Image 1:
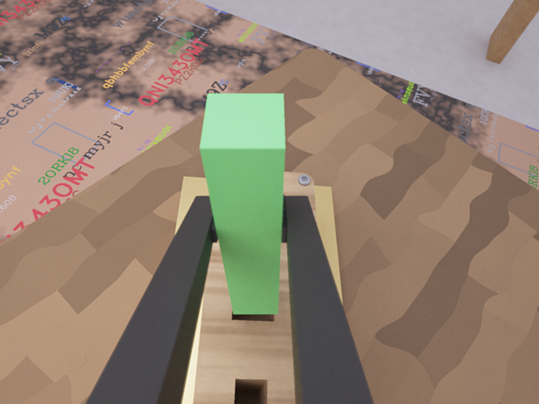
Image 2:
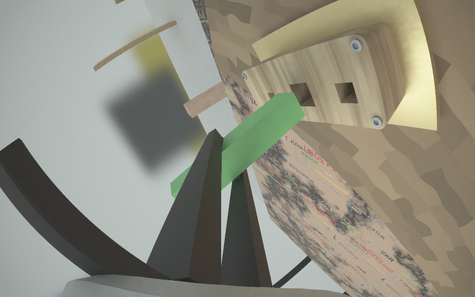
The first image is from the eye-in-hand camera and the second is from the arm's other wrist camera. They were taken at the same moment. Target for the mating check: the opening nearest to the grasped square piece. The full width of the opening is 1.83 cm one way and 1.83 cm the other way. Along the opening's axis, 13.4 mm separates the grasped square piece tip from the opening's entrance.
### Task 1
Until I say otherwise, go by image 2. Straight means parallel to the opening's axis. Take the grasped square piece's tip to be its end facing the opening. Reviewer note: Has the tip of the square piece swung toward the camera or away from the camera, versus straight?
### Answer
The tip has swung 6° toward the camera.
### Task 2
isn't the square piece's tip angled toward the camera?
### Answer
yes
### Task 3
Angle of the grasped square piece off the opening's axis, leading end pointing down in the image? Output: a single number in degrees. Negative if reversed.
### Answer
-5
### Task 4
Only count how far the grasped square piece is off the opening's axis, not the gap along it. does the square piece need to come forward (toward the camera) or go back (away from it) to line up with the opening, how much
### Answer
back, 1.5 mm
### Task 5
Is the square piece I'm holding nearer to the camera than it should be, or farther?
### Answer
It's nearer than it should be.
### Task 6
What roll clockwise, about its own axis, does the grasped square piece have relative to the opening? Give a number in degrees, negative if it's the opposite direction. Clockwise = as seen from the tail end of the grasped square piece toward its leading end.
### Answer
0
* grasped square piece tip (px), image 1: [256, 293]
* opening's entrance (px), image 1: [253, 299]
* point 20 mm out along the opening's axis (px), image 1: [257, 283]
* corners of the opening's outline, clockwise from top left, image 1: [233, 279], [274, 281], [274, 321], [231, 320]
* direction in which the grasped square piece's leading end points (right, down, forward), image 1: [0.00, 0.60, 0.80]
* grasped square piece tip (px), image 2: [291, 103]
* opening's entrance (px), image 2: [302, 95]
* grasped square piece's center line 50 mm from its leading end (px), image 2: [235, 151]
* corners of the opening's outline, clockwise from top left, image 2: [289, 84], [306, 82], [315, 106], [298, 106]
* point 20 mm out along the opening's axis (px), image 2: [283, 108]
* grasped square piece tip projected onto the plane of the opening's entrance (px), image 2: [303, 95]
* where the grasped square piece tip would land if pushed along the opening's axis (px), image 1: [253, 303]
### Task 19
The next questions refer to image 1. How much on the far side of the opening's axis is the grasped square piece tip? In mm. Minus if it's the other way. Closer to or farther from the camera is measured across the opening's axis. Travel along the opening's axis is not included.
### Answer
-1.6
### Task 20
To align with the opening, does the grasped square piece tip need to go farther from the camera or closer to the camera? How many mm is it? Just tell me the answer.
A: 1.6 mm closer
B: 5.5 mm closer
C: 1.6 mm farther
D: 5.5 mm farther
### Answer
C
